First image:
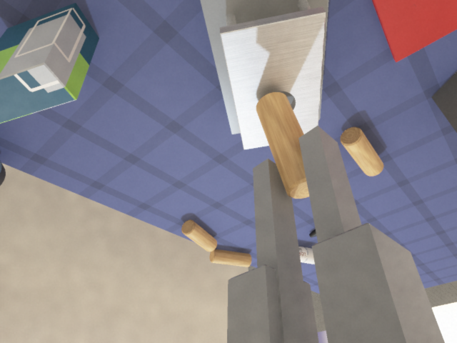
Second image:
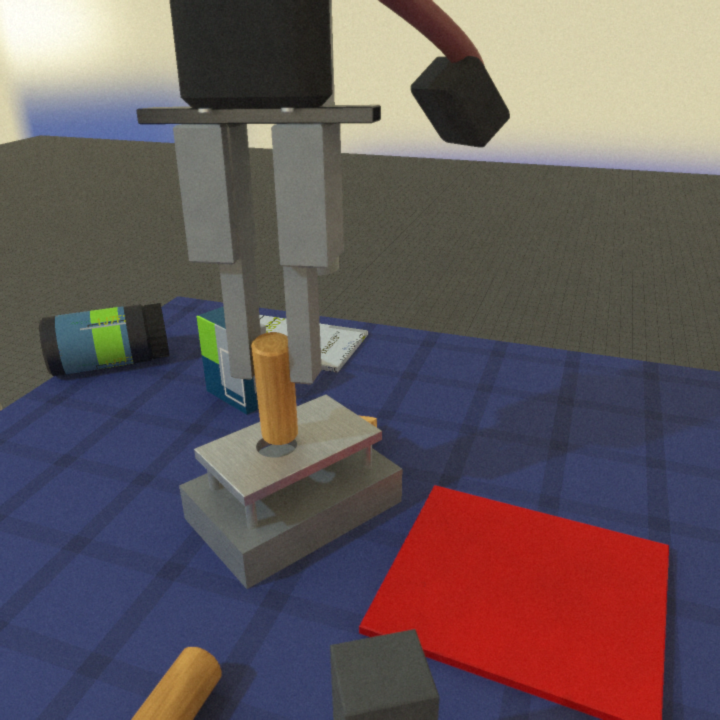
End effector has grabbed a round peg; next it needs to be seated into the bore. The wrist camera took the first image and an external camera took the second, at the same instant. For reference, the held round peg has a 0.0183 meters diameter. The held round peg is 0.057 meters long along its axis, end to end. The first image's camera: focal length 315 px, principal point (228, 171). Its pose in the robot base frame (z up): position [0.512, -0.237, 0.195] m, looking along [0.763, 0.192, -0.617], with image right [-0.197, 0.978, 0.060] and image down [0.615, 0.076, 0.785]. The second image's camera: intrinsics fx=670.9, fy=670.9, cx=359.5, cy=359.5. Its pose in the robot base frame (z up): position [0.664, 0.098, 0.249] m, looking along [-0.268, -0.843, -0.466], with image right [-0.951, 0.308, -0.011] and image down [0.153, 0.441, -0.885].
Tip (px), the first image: (271, 103)
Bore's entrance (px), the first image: (277, 105)
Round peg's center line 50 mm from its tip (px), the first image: (301, 177)
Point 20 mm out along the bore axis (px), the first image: (283, 130)
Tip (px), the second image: (280, 433)
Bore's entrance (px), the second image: (276, 445)
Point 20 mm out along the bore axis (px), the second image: (273, 411)
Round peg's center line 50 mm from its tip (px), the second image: (272, 354)
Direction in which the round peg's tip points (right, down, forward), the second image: [-0.01, 0.79, 0.61]
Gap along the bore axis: 3 mm
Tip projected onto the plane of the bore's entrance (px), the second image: (280, 438)
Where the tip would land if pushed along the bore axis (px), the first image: (270, 100)
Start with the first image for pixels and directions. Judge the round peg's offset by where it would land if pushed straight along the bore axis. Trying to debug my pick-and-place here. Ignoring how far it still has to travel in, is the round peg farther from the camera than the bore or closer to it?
Closer
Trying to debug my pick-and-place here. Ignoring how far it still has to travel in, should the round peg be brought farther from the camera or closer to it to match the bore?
Farther
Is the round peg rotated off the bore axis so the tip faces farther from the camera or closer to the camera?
Closer
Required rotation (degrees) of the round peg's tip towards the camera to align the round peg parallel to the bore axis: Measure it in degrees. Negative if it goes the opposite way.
-6
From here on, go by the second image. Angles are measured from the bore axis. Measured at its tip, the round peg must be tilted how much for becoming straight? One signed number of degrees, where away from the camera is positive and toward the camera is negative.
-10°
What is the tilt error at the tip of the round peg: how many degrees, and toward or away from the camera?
10° away from the camera
